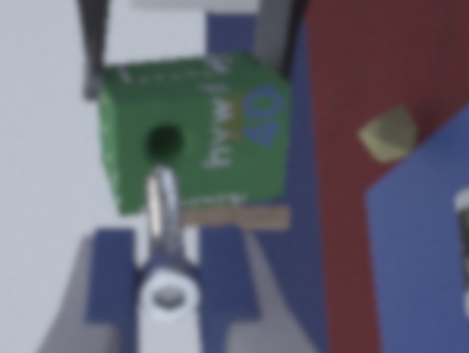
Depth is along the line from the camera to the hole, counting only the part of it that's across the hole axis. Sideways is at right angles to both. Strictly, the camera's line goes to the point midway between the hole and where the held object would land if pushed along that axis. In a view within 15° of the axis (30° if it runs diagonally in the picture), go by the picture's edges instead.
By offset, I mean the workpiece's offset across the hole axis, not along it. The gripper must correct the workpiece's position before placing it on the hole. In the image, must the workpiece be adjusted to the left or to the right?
To the right

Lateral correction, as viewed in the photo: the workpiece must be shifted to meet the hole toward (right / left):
Right

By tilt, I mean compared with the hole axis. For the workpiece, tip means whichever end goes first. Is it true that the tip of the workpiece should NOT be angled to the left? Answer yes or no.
no

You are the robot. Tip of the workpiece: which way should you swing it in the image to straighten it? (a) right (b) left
b

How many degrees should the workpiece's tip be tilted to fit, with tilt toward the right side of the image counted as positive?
-11°

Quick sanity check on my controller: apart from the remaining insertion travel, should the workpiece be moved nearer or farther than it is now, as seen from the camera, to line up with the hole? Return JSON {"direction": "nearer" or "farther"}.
{"direction": "nearer"}

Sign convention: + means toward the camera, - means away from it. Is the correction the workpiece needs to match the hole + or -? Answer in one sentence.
The correction is +.

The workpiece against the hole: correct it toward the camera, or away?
toward the camera
